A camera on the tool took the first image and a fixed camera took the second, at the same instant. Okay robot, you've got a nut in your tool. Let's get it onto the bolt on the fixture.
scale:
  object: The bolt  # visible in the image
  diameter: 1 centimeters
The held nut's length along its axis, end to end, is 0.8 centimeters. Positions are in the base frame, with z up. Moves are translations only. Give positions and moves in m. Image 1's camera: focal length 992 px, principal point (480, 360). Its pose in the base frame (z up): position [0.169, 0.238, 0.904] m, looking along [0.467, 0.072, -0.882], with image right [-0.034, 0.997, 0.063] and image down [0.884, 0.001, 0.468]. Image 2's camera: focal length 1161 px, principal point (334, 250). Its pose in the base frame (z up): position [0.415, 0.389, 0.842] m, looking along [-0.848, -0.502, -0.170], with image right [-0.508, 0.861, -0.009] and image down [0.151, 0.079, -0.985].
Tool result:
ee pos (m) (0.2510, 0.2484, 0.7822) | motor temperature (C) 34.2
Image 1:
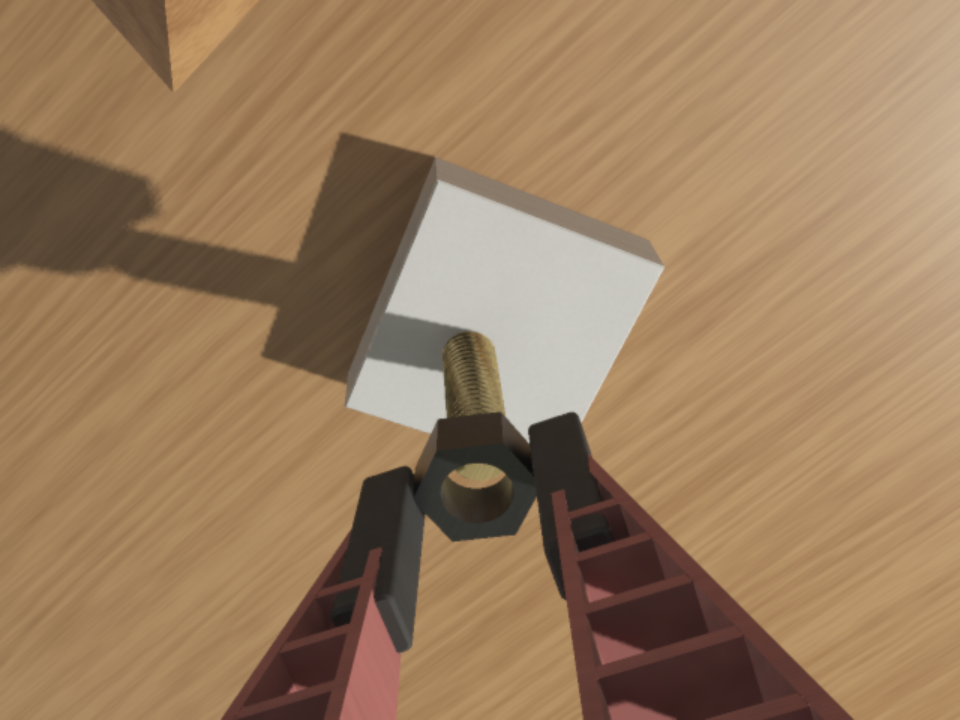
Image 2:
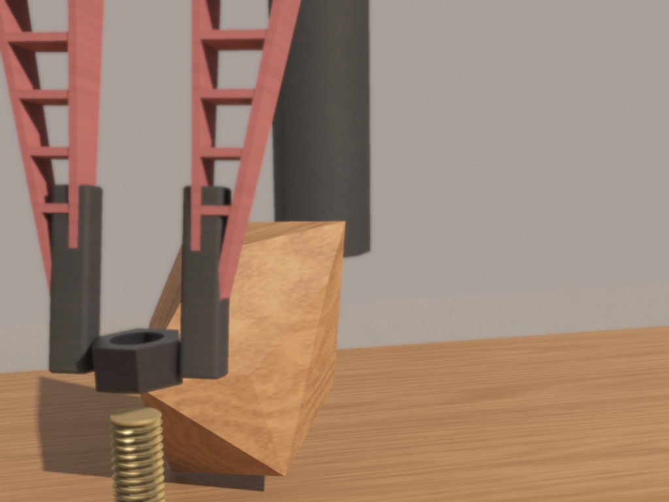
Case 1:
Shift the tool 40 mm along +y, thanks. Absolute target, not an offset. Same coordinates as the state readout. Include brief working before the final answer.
Now at (0.2510, 0.2484, 0.7822)
Move by (0.0000, 0.0400, 0.0000)
x: 0.2510 + 0.0000 = 0.2510
y: 0.2484 + 0.0400 = 0.2884
z: 0.7822 + 0.0000 = 0.7822
=> (0.2510, 0.2884, 0.7822)
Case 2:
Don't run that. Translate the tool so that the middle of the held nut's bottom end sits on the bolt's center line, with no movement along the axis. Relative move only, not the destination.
(0.0029, 0.0011, 0.0000)
